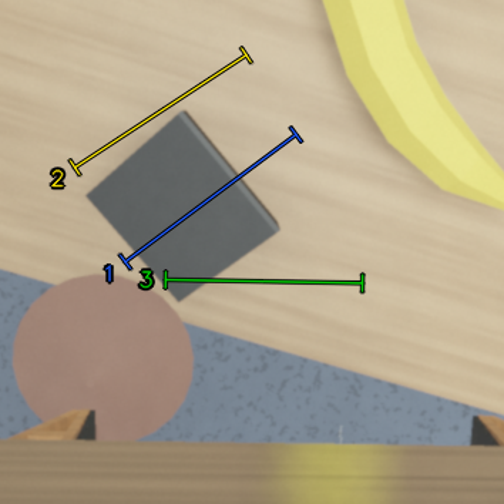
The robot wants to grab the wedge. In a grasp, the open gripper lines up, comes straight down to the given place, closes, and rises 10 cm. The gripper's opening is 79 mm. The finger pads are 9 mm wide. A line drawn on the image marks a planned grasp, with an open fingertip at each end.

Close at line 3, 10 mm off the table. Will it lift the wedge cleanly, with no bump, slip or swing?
No
